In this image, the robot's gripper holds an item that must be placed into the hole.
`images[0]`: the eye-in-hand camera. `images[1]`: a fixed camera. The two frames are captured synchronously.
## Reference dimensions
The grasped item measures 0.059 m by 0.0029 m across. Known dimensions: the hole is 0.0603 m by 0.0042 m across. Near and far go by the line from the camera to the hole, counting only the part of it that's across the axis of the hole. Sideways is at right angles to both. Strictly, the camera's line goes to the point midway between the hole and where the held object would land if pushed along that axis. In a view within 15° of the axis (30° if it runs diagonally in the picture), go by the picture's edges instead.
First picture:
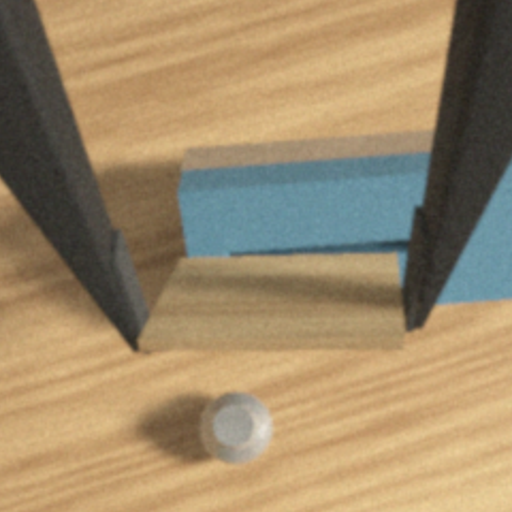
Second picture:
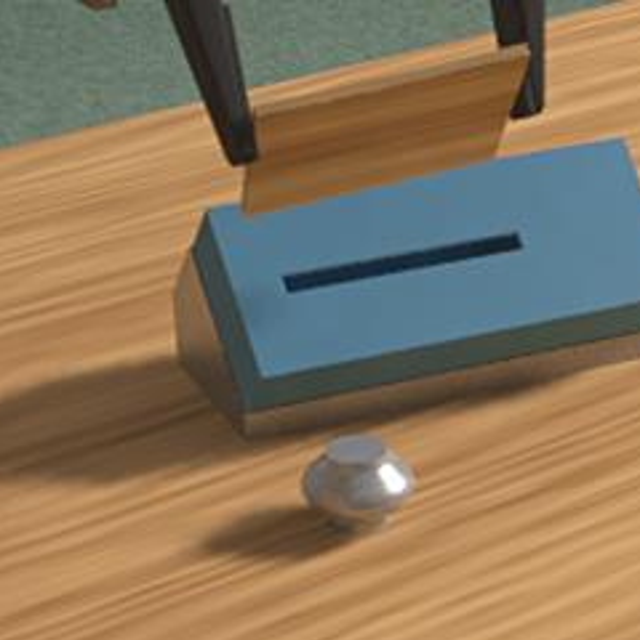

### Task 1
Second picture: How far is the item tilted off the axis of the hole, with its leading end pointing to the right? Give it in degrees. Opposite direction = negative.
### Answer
6
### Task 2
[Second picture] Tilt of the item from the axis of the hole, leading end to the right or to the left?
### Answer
Right
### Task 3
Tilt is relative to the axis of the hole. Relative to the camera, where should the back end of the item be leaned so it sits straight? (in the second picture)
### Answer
Away from the camera
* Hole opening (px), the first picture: [325, 252]
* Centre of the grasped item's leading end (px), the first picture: [287, 260]
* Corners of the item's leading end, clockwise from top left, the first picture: [180, 257], [397, 252], [396, 263], [182, 267]
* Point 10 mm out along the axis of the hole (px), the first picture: [328, 266]
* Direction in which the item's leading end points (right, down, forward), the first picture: [0.07, -0.59, 0.81]
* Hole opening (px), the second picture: [404, 262]
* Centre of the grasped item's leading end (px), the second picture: [368, 183]
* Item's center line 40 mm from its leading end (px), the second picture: [390, 92]
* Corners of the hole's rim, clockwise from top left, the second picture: [281, 276], [516, 232], [522, 248], [286, 292]
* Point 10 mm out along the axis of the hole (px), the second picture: [415, 242]
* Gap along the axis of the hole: 24.7 mm
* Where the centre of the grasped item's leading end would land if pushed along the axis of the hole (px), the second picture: [342, 235]
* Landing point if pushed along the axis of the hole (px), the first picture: [283, 226]
